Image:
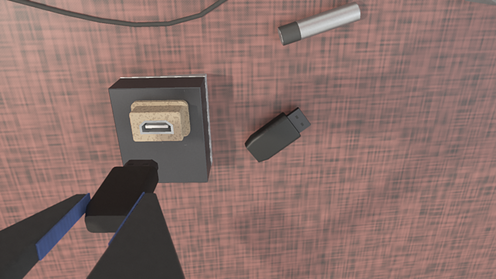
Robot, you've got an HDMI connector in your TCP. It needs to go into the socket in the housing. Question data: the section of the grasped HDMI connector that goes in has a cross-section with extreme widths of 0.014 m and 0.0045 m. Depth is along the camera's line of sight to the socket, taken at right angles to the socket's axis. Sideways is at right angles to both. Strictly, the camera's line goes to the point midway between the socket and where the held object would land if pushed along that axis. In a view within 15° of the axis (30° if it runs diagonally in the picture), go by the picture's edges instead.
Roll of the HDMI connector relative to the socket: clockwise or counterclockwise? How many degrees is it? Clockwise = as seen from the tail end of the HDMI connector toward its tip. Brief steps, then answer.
Across its tip, its midline runs from x=125, y=164 to x=157, y=163
Matched to the socket, that would run from x=125, y=164 to x=157, y=163
So it's rolled about 0°
Final answer: 0 degrees
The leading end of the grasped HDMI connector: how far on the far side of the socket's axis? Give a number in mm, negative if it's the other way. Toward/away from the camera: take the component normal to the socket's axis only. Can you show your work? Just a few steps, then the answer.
Tip at x=141, y=163, socket at x=156, y=127
Gap along the axis ≈ 29.4 mm
Pushed straight in, it lands at x=157, y=135
Its miss has a component of 6.2 px to the far side
Scale that way ≈ 1.77 px/mm
Offset = 6.2 / 1.77 = 3.5 mm
Final answer: 3.5
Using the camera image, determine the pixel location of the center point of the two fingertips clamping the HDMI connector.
x=117, y=198
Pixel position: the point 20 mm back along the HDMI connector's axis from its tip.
x=127, y=189
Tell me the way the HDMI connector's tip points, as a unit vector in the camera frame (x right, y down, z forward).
[0.01, -0.43, 0.90]
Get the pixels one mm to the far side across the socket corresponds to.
1.8
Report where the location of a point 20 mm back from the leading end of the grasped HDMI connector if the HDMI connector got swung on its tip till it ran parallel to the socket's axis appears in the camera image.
x=127, y=189
